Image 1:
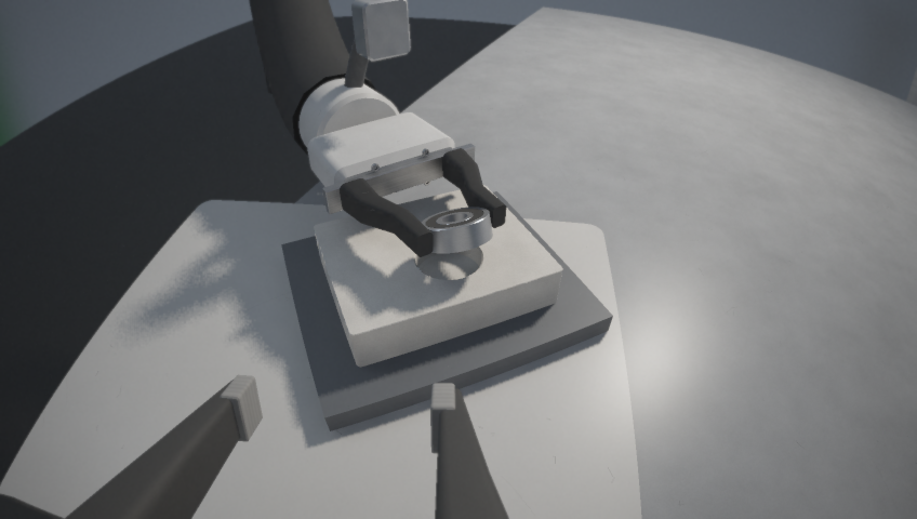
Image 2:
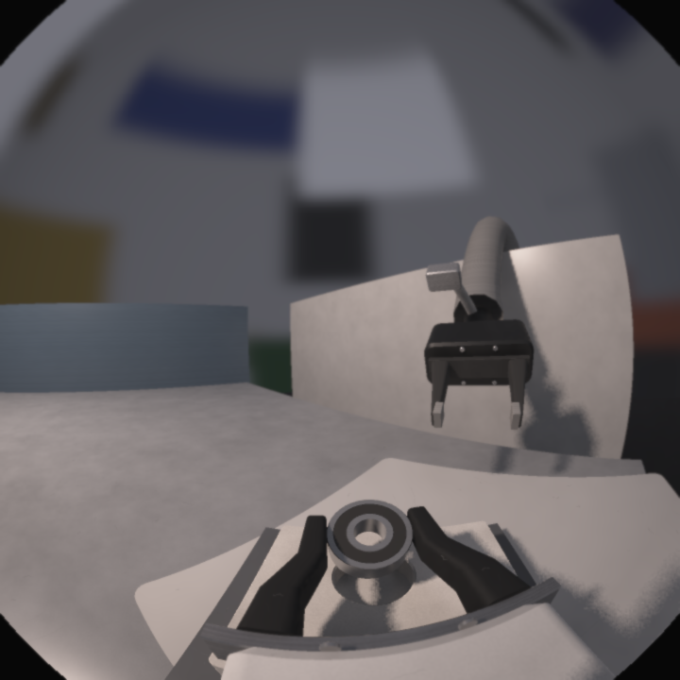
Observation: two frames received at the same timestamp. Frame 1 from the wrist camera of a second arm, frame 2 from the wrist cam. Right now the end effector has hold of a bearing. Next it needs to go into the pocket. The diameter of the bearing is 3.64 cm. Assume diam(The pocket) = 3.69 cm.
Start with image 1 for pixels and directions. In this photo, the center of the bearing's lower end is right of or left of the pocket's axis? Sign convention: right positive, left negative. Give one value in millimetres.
5.6
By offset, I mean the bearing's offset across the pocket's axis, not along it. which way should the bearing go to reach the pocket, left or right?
left
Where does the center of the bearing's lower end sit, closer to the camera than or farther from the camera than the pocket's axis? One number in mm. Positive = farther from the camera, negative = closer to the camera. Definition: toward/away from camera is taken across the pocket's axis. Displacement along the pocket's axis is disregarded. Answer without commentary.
-5.1
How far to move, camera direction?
5.1 mm away from the camera.
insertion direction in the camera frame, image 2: [0.03, 1.00, -0.01]
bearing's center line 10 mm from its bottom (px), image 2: [369, 534]
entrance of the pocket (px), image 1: [448, 256]
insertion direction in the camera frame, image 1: [0.01, 0.78, 0.63]
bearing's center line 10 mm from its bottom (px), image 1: [455, 222]
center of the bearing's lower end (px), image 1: [458, 240]
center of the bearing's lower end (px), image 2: [368, 543]
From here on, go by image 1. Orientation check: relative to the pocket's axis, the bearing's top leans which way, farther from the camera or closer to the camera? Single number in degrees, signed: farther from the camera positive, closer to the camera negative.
19
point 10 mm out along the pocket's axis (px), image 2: [374, 561]
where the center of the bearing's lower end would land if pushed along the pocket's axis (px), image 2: [367, 565]
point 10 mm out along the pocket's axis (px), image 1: [448, 242]
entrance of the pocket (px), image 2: [374, 574]
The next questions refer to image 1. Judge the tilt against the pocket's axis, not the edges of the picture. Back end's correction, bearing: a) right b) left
a
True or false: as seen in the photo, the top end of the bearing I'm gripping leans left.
True
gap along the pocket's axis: 15.3 mm
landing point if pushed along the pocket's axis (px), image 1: [458, 262]
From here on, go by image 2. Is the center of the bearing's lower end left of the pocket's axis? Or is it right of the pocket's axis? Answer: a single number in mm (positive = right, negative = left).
-3.1
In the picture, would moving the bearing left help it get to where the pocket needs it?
No
